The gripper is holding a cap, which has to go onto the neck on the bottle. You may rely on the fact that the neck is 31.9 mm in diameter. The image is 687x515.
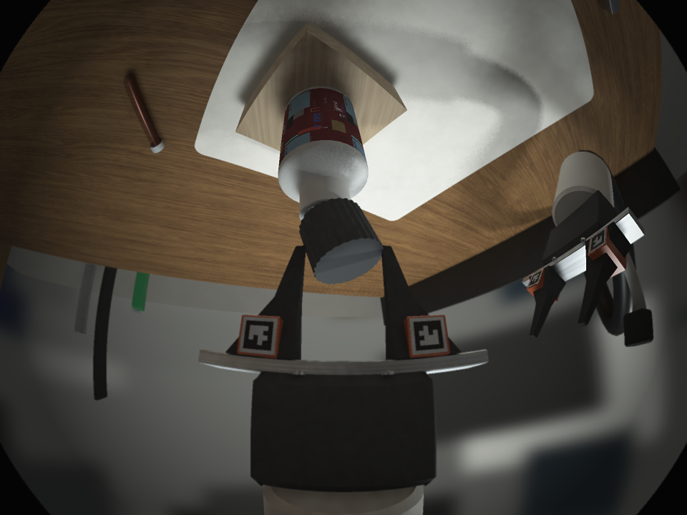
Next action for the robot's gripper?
Swing the cap's back end 15° to the left and 10° further from the camera, pivoting on its leading end. Shift the cap 2.5 mm to the left and 4.0 mm further from the camera. Then guide it straight on.
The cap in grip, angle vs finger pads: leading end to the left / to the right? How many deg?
Left, 21°
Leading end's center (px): (331, 223)
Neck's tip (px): (326, 216)
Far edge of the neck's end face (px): (327, 229)
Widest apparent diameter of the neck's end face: 51 px
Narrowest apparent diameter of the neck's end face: 28 px
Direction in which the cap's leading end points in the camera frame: [-0.35, -0.78, 0.52]
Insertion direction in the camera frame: [-0.10, -0.91, 0.40]
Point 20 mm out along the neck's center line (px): (328, 246)
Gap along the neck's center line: 7.9 mm
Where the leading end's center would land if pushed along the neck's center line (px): (330, 212)
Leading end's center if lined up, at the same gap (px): (327, 227)
